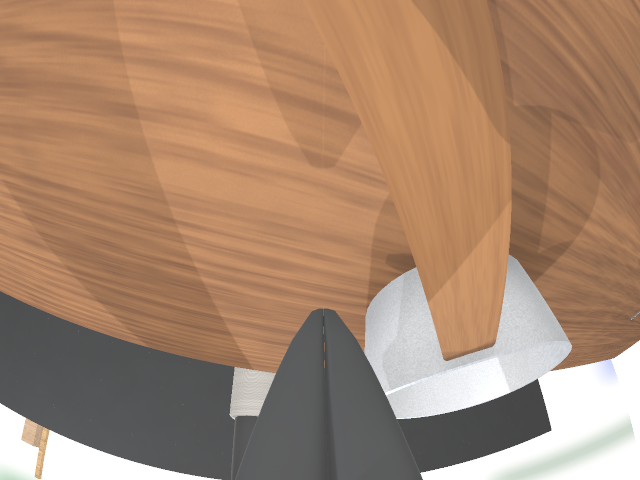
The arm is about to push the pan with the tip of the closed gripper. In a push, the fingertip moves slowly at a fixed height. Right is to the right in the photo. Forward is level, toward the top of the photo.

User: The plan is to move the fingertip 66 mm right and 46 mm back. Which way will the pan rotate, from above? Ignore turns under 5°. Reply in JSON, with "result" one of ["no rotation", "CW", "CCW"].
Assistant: {"result": "no rotation"}
